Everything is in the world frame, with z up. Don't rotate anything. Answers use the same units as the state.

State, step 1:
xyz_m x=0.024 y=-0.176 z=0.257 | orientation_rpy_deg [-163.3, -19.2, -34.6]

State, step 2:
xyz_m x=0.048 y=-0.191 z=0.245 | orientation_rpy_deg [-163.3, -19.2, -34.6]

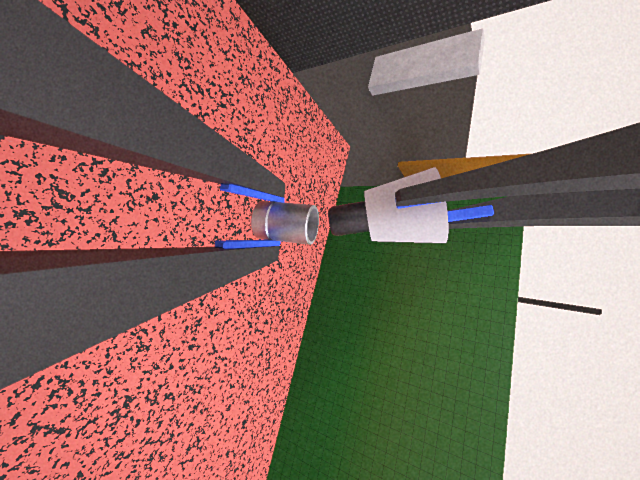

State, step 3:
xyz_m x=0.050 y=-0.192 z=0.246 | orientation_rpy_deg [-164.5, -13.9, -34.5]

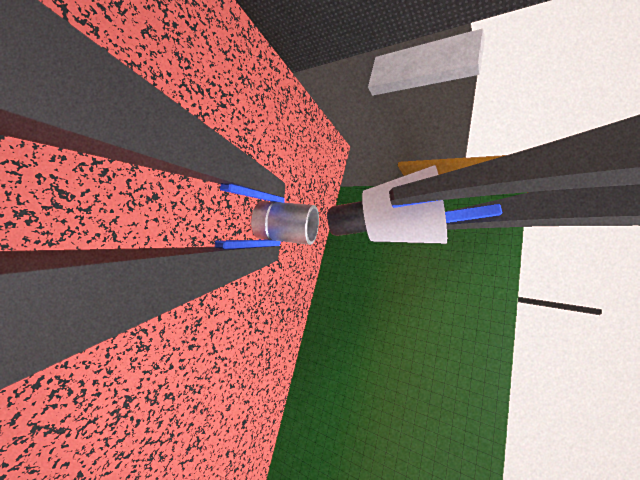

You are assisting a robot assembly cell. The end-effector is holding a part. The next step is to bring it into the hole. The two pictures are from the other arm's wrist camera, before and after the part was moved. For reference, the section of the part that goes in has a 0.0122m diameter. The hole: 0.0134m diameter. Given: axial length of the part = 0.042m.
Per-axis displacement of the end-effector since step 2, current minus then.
x=0.002 y=-0.001 z=0.001
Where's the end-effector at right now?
x=0.050 y=-0.192 z=0.246
